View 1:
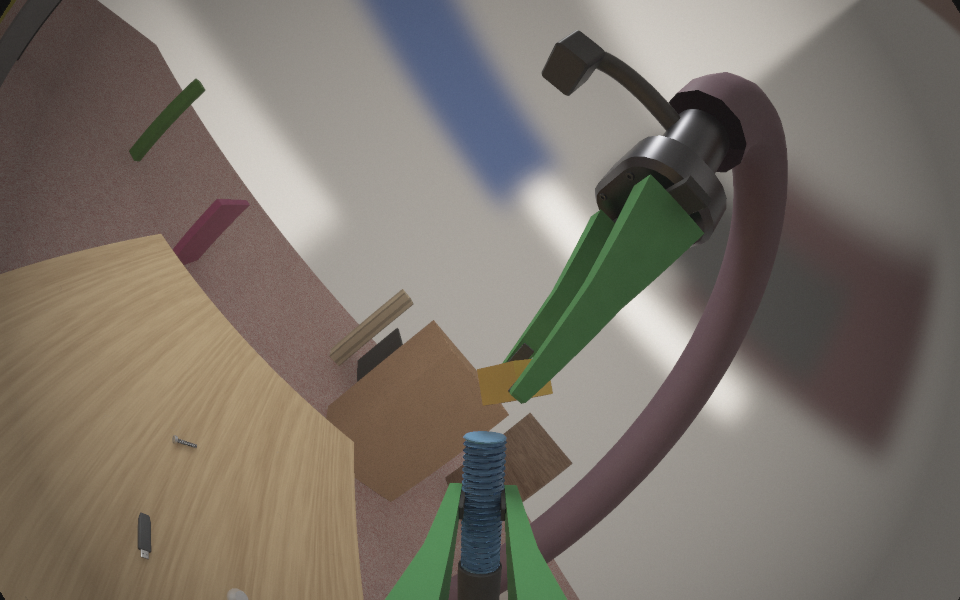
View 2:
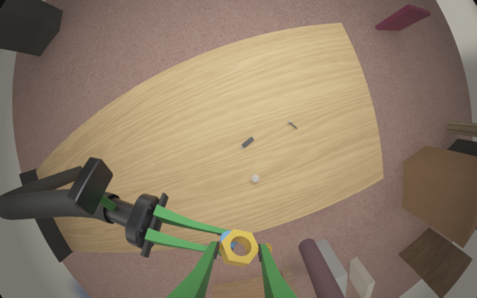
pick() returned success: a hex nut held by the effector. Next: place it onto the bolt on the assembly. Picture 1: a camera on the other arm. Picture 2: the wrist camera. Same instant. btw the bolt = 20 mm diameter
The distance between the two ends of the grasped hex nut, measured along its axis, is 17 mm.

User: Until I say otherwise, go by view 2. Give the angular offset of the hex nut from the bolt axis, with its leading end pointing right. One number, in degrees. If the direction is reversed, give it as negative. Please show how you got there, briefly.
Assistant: Leading end at [235, 250]
10 mm back along its center line: [238, 248]
If it were straight, that would be at [237, 249]
The difference has a component of 1.9 px right
At about 1.05 px/mm, that's 1.9 / 1.05 = 1.8 mm
Its back end leans asin(1.8 / 10) = 10° that way, so its leading end points left
Final answer: -10
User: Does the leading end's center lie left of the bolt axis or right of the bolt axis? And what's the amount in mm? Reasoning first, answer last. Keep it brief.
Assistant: Leading end at [235, 250], bolt at [229, 238]
Gap along the axis ≈ 15.5 mm
Pushed straight on, it lands at [234, 252]
Its miss has a component of 5.7 px right
Scale that way ≈ 0.92 px/mm
Offset = 5.7 / 0.92 = 6.2 mm
Final answer: right, 6.2 mm
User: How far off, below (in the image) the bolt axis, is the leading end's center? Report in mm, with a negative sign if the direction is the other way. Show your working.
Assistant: Leading end at [235, 250], bolt at [229, 238]
Gap along the axis ≈ 15.5 mm
Pushed straight on, it lands at [234, 252]
Its miss has a component of 13.4 px down in the image
Scale that way ≈ 0.87 px/mm
Offset = 13.4 / 0.87 = 15.4 mm
Final answer: 15.4
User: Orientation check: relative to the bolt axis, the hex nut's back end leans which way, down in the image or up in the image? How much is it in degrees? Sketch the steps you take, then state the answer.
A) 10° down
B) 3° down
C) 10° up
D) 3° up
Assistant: Leading end at [235, 250]
10 mm back along its center line: [238, 248]
If it were straight, that would be at [237, 249]
The difference has a component of 1.7 px up in the image
At about 1.0 px/mm, that's 1.7 / 1.0 = 1.7 mm
Its back end leans asin(1.7 / 10) = 10° that way, so its leading end points down in the image
Final answer: C
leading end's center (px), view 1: [516, 400]
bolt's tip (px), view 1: [485, 435]
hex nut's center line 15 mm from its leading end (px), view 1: [511, 369]
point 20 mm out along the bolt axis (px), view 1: [486, 392]
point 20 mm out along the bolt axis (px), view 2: [230, 235]
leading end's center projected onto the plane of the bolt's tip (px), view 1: [515, 432]
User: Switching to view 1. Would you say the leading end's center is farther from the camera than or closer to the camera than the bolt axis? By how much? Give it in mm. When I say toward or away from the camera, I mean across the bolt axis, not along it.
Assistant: farther, 9.2 mm
